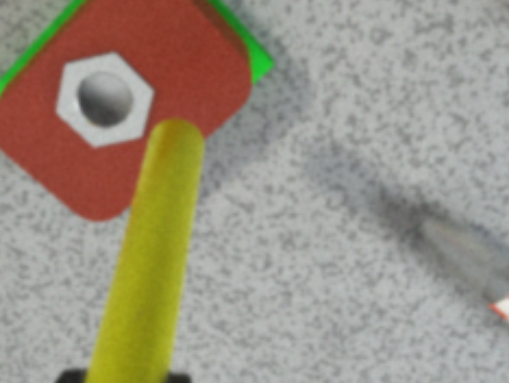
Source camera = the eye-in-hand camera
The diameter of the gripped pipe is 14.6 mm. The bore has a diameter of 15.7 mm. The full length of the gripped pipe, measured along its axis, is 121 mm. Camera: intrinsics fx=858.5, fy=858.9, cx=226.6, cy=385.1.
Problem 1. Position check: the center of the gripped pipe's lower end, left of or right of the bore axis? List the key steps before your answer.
Tip at [176, 145], bore at [104, 101]
Gap along the axis ≈ 25.3 mm
Pushed straight in, it lands at [180, 105]
Its miss has a component of 75.7 px right
Scale that way ≈ 3.56 px/mm
Offset = 75.7 / 3.56 = 21.3 mm
Final answer: Right

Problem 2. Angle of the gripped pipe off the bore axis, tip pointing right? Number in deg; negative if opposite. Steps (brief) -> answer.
Tip at [176, 145]
50 mm back along its center line: [155, 247]
If it were straight, that would be at [167, 248]
The difference has a component of 12.0 px left
At about 4.58 px/mm, that's 12.0 / 4.58 = 2.6 mm
Its rear end leans asin(2.6 / 50) = 3° that way, so its tip points right
Final answer: 3
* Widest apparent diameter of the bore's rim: 57 px
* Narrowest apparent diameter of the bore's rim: 51 px
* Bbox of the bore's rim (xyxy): [76, 74, 132, 127]
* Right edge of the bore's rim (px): [131, 107]
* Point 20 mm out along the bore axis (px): [96, 132]
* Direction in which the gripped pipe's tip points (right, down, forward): [0.05, -0.66, 0.75]
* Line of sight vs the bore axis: 24°
